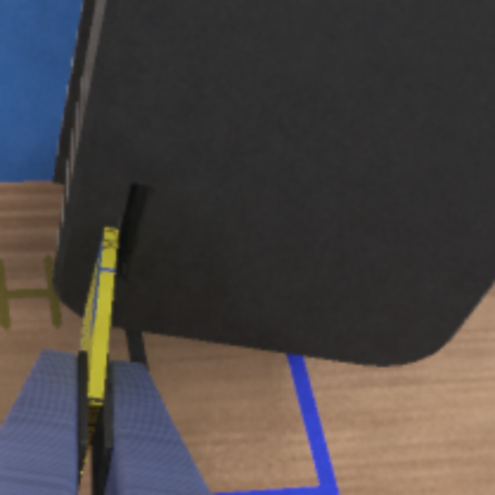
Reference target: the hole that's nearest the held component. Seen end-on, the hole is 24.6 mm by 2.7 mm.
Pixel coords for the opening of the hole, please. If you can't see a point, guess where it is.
x=127, y=236
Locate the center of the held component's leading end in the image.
x=100, y=275
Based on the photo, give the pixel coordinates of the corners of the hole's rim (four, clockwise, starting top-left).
x=131, y=185, x=150, y=188, x=123, y=281, x=106, y=279
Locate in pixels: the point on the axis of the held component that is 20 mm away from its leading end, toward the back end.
x=89, y=378
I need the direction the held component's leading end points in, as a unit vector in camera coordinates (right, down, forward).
[0.09, -0.79, 0.60]
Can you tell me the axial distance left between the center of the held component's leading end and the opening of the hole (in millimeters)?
2 mm
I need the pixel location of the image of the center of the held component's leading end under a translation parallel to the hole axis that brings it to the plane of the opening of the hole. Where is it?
x=100, y=266
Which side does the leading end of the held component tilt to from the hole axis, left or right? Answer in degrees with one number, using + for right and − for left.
0
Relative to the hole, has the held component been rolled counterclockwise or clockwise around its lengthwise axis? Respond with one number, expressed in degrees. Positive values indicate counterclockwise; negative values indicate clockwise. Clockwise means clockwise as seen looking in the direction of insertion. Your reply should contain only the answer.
0
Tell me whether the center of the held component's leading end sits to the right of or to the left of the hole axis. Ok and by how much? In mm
Left, 4 mm
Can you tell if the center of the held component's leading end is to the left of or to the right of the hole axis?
Left
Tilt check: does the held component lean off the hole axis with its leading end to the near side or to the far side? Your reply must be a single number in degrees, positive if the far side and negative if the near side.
4
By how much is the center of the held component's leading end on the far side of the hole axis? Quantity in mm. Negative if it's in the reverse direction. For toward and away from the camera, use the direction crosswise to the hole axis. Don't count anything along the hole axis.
9
